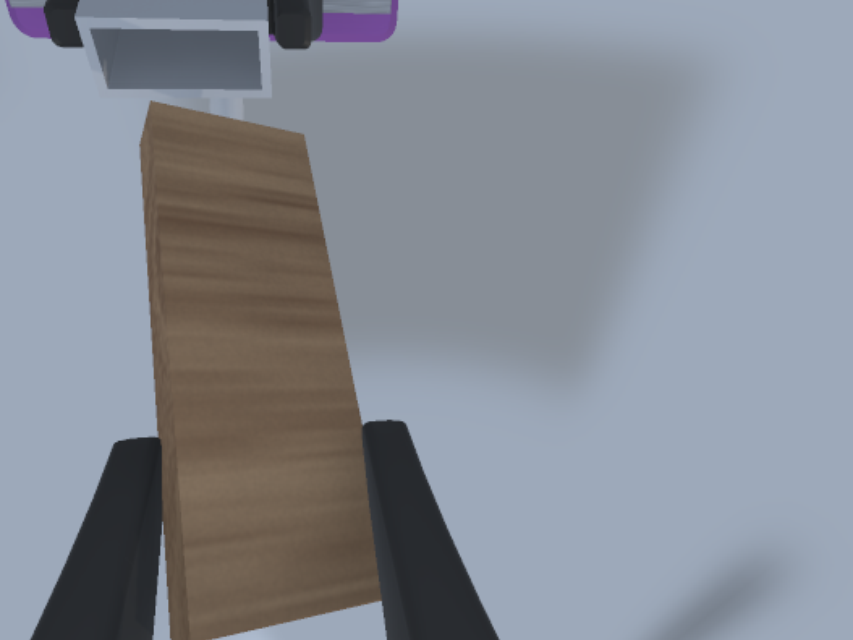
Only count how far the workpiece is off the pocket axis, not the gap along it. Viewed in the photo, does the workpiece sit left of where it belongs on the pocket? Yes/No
No
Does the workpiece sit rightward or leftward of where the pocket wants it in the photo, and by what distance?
Rightward, 8.7 mm
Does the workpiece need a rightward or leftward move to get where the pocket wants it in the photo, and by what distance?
Leftward, 8.7 mm
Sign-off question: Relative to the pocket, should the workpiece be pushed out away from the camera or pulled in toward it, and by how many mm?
In toward the camera, 6.5 mm
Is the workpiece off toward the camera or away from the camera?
away from the camera
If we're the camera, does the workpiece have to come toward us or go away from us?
toward us
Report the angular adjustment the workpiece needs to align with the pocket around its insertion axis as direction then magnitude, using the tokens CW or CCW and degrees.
CCW 22
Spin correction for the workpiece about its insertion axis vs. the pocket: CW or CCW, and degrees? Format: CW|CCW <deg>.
CCW 22
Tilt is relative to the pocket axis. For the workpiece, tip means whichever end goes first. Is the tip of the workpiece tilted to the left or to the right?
The tip is tilted to the left.
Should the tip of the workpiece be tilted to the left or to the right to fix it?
The tip should be tilted to the right.
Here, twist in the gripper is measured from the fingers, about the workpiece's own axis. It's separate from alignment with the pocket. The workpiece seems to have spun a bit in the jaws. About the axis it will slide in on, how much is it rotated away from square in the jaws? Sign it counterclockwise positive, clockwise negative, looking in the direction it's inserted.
-22°
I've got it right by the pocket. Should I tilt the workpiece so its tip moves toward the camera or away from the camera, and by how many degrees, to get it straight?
Tip away from the camera, 9°
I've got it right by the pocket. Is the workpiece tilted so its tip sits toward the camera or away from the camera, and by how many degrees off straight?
Tip toward the camera, 9°
